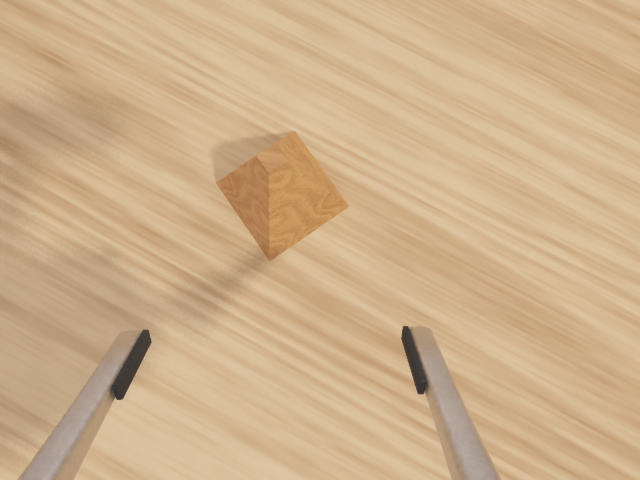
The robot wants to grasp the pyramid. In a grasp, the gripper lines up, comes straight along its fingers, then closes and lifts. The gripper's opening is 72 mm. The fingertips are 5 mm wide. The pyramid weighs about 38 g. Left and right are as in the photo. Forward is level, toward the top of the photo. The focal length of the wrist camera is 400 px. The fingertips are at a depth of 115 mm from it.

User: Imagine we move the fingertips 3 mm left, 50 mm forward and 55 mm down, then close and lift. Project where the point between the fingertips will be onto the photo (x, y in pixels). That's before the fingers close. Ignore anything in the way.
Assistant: (281, 203)

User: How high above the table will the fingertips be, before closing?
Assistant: 37 mm

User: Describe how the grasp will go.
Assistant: It slips out as the fingers close.
